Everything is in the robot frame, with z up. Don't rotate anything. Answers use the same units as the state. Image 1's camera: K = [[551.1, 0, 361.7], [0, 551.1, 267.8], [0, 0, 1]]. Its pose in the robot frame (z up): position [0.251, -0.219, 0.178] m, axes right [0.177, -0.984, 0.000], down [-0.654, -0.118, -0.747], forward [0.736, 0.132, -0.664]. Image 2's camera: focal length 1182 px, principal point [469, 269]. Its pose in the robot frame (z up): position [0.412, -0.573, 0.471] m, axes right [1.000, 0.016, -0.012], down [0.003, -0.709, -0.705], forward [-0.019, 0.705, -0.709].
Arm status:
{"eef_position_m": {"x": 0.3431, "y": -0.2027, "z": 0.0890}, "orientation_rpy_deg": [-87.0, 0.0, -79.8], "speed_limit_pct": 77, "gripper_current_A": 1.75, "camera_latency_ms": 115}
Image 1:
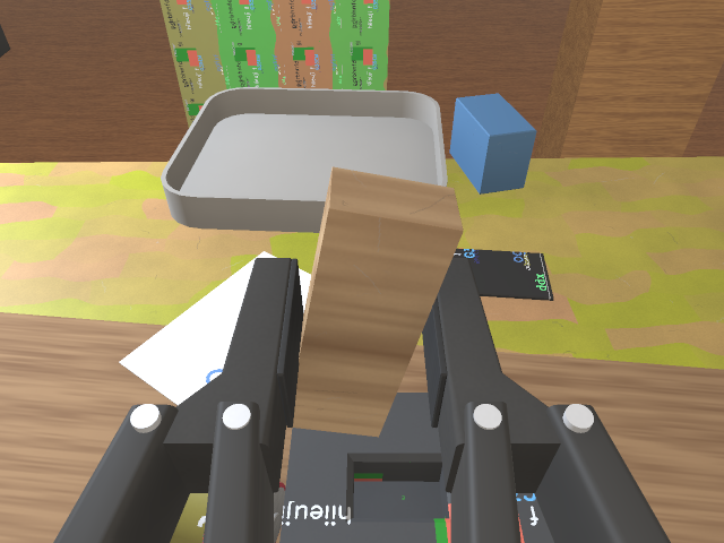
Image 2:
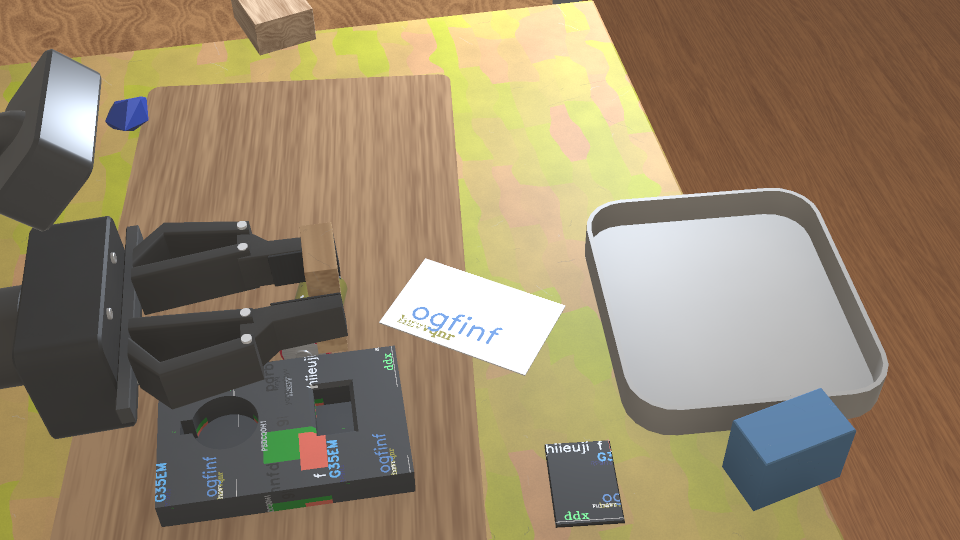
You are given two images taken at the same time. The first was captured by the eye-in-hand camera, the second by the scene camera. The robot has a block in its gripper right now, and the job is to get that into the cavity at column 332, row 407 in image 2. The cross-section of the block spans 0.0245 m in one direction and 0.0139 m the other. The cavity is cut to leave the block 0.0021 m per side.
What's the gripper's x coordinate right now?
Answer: 0.3431
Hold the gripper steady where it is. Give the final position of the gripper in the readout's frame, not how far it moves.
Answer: {"x": 0.3431, "y": -0.2027, "z": 0.0890}
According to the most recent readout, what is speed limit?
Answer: 77%
